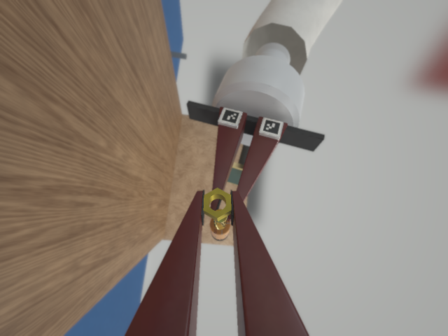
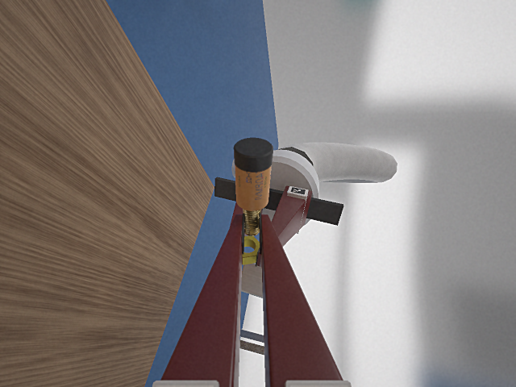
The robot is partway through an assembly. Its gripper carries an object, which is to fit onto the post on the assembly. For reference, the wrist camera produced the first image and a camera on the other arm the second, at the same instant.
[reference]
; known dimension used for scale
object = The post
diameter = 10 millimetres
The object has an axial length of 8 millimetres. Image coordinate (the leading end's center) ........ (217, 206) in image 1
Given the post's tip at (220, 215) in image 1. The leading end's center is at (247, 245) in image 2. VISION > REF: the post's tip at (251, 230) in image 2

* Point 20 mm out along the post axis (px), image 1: (220, 206)
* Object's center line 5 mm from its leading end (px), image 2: (247, 250)
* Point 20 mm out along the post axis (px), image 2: (251, 249)
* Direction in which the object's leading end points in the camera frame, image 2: [0.03, -0.74, -0.67]
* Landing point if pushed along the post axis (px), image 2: (247, 231)
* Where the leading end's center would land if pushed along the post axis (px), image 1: (217, 213)
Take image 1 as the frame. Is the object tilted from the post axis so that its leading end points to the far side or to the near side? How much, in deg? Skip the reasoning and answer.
0°
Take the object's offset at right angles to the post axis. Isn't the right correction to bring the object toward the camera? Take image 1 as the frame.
Yes
